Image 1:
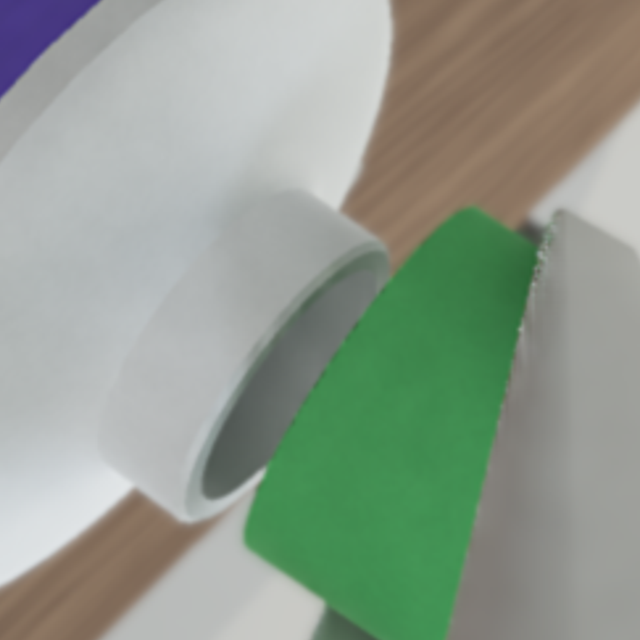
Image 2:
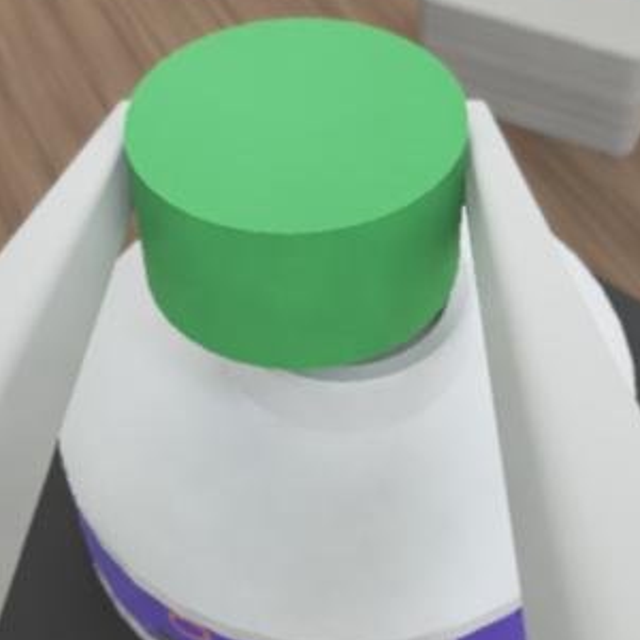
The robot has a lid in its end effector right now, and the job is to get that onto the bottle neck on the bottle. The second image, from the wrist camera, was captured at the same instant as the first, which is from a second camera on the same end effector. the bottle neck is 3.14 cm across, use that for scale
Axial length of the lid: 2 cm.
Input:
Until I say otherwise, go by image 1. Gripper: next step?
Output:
Tilt the lid's rear end 3 deg toward the camera, pivoting on its leading end. Move the lid 4.5 mm down in the image and 2.0 mm away from the camera. Then slide it straight on.
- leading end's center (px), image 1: (363, 376)
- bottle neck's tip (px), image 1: (292, 386)
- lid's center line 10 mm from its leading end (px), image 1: (454, 437)
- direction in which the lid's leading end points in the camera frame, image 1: [-0.83, -0.55, 0.05]
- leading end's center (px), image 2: (303, 249)
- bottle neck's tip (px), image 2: (345, 279)
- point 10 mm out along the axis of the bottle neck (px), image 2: (344, 223)
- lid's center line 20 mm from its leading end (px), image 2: (296, 117)
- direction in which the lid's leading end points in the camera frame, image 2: [0.00, 0.79, 0.61]
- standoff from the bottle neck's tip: 5.4 mm
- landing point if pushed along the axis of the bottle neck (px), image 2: (304, 279)
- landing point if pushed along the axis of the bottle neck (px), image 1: (316, 343)
